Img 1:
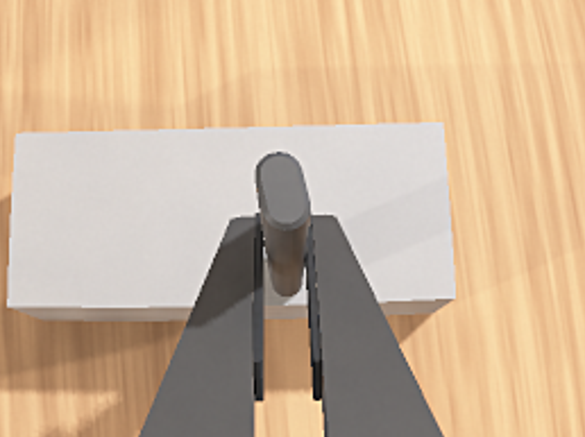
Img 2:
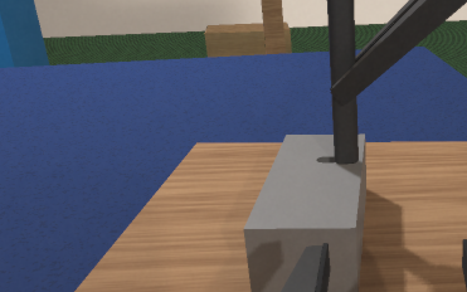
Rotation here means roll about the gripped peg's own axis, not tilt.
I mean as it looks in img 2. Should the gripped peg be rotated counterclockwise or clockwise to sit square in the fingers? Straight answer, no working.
clockwise

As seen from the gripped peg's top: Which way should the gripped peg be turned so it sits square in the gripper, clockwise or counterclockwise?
clockwise

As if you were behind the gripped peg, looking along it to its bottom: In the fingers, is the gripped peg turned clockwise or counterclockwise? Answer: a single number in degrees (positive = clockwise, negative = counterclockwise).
-12

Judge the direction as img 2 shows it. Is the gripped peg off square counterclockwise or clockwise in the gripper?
counterclockwise
